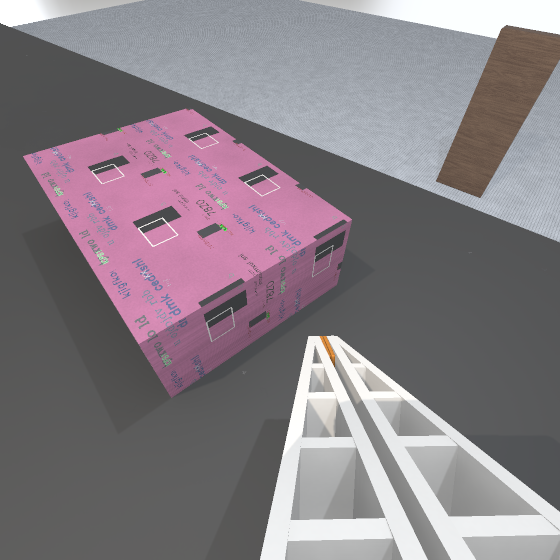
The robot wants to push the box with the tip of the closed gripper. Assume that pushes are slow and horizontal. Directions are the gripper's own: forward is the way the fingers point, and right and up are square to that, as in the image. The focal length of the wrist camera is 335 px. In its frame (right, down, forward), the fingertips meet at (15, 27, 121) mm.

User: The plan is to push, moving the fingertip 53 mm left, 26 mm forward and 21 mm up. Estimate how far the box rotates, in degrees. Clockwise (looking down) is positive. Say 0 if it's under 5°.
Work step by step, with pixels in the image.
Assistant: The push goes from (322, 356) to (188, 284).
In the image, it goes mostly left.
The center of mass is at (182, 221). Projected to the push's height, it's at (176, 199).
The push's line passes below the center of mass.
Pushing left, below the center of mass, turns it clockwise.
Answer: 9
